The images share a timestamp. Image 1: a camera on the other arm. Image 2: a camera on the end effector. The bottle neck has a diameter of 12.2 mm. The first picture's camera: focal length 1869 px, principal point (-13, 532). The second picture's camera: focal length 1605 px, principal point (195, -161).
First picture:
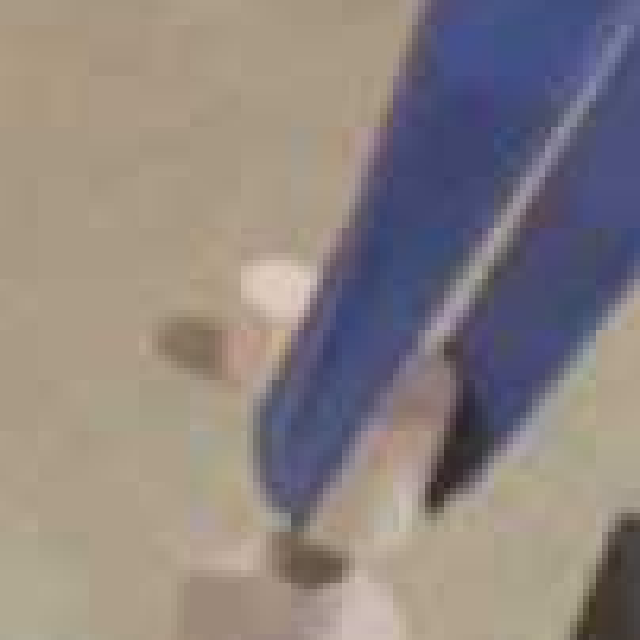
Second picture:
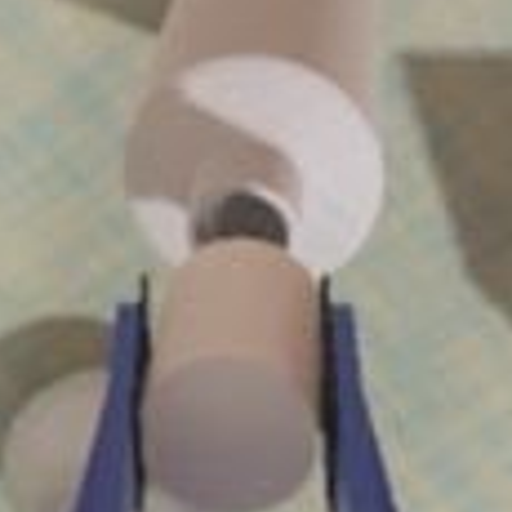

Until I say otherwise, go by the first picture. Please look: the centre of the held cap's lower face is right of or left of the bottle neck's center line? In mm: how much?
1.9 mm right
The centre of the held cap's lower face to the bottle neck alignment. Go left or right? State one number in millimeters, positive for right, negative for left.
-1.9
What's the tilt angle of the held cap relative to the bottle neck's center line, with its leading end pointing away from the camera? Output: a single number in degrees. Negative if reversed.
0
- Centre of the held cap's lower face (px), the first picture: (344, 505)
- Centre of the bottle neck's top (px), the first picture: (311, 557)
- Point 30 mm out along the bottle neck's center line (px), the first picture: (365, 379)
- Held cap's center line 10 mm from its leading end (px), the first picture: (363, 445)
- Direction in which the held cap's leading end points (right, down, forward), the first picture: [-0.07, 0.67, 0.74]
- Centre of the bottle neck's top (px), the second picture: (243, 235)
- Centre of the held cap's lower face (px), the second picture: (244, 309)
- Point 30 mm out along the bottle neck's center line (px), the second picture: (218, 402)
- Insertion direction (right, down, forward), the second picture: [0.10, -0.26, 0.96]
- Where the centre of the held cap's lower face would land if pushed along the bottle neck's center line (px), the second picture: (251, 252)
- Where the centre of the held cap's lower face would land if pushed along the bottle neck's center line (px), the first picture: (324, 568)
